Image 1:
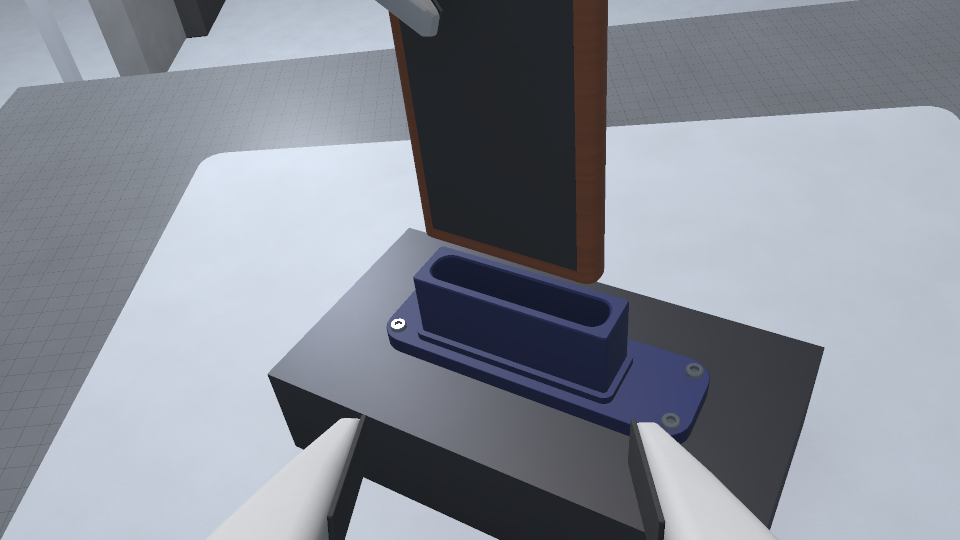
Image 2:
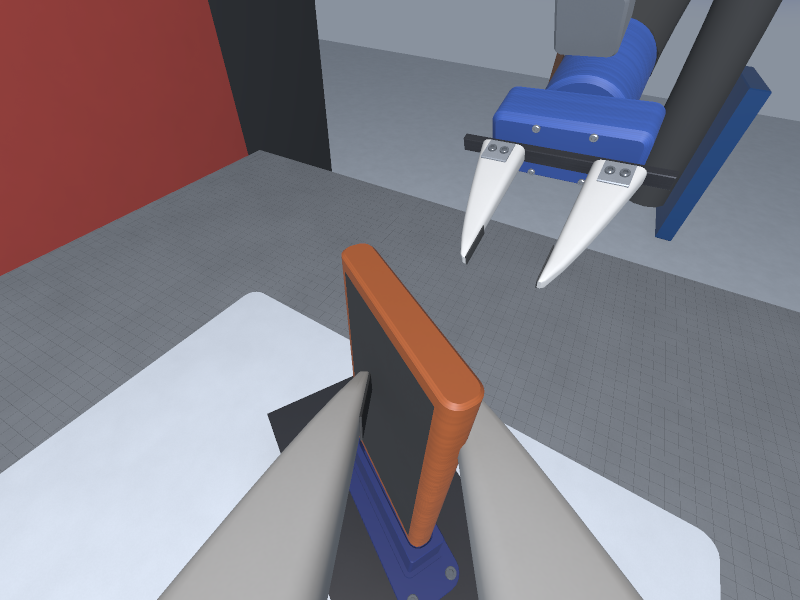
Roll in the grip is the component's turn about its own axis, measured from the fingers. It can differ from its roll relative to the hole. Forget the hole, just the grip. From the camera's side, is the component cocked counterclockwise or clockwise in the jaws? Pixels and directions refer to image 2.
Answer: counterclockwise
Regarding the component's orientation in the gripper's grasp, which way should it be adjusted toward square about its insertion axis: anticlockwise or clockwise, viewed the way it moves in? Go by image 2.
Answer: Clockwise
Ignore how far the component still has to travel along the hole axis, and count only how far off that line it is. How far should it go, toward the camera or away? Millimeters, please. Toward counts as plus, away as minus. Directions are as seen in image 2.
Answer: -3 mm
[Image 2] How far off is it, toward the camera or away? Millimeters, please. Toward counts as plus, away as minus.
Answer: +3 mm
